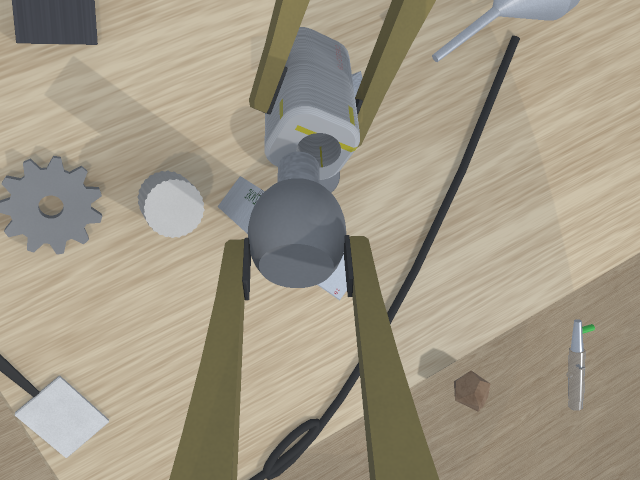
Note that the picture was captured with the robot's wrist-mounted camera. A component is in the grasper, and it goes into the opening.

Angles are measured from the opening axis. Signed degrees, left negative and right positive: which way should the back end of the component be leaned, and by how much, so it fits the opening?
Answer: +2.4°

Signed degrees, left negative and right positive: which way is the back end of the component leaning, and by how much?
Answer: -2.4°

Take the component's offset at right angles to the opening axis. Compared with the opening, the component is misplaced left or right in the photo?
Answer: Left

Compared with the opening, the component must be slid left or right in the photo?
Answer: Right

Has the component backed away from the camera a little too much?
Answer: Yes

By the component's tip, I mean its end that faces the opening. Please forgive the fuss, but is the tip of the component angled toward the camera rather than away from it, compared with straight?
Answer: Yes

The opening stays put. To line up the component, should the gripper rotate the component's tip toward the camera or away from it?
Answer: Rotate the tip 3.5° away from the camera.
